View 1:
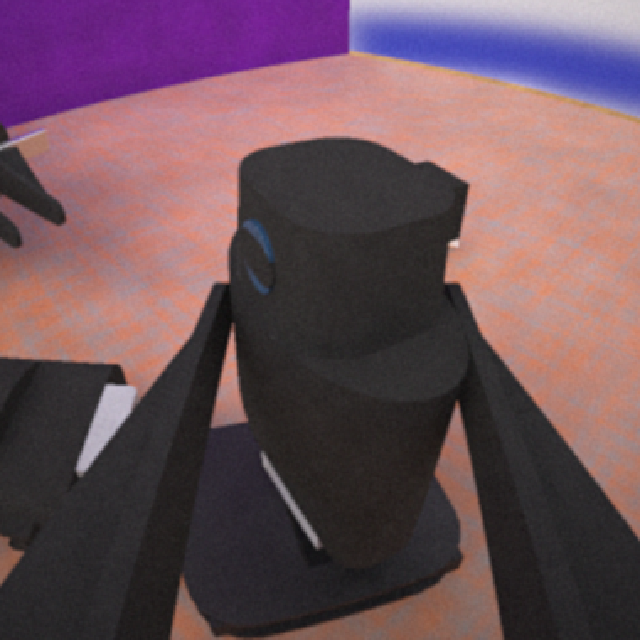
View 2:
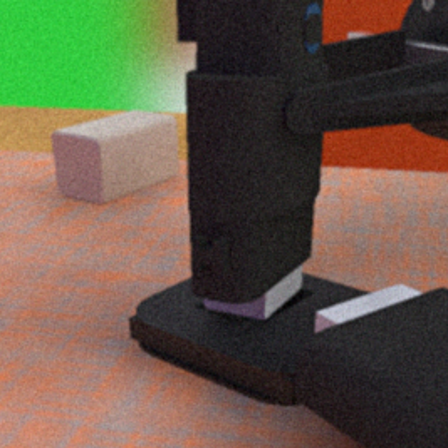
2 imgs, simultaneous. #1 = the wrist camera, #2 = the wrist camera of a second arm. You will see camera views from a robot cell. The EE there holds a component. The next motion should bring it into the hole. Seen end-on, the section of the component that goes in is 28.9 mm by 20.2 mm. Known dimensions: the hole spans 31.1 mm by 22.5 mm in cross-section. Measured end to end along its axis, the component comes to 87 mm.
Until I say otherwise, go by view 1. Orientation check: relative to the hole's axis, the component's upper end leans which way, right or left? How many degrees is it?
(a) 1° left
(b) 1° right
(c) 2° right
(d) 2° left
c
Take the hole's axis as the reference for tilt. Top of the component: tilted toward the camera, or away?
Toward
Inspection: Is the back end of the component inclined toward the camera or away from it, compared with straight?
The back end is inclined 2° toward the camera.
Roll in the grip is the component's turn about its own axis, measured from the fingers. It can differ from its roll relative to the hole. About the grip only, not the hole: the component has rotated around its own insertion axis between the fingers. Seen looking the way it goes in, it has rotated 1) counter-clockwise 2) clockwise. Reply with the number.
1
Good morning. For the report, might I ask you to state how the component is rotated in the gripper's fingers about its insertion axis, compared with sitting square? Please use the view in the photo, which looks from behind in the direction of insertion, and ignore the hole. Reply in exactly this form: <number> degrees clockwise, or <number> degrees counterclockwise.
31 degrees counterclockwise
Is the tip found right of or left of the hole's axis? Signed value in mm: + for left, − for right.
2.8
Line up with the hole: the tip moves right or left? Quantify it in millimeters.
Right, 2.8 mm
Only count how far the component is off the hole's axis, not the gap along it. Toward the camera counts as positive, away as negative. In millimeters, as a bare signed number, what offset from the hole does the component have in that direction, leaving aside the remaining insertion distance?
-2.3
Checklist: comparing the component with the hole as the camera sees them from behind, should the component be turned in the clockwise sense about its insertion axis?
Yes
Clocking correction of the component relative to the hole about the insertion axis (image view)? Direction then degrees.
CW 13 deg
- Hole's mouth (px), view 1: (334,502)
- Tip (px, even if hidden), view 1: (323,491)
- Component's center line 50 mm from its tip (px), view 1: (332,353)
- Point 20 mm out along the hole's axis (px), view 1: (335,457)
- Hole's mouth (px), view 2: (255,299)
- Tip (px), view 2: (254,298)
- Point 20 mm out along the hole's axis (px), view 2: (256,239)
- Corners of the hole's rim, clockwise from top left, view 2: (196,306), (256,275), (311,292), (253,326)
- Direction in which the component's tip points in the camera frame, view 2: [0.00, 0.87, 0.50]
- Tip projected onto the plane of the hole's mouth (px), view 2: (254,304)
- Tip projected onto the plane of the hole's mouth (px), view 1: (323,495)
